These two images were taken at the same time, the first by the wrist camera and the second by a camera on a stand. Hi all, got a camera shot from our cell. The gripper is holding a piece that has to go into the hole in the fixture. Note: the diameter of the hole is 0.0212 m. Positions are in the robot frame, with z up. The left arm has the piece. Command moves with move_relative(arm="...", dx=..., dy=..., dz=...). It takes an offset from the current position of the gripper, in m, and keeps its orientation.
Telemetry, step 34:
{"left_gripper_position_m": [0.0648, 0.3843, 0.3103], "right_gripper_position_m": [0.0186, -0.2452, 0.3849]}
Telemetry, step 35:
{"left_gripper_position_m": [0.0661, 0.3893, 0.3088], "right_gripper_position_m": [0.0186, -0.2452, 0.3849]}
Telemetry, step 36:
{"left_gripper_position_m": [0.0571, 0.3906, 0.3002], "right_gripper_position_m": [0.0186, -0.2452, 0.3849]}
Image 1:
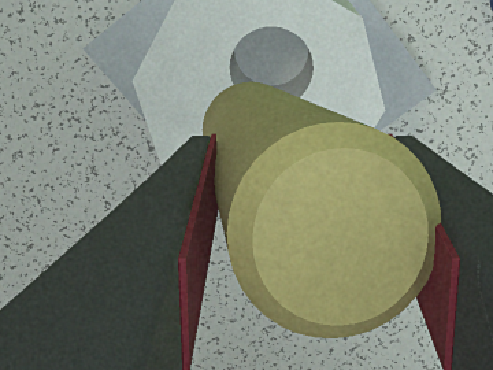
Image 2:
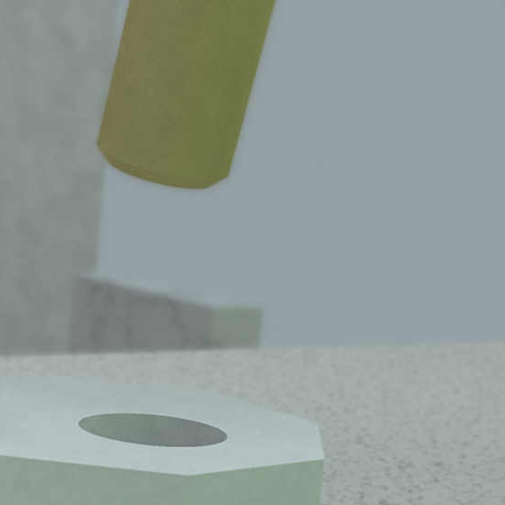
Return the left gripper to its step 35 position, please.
move_relative(arm="left", dx=0.0090, dy=-0.0013, dz=0.0086)
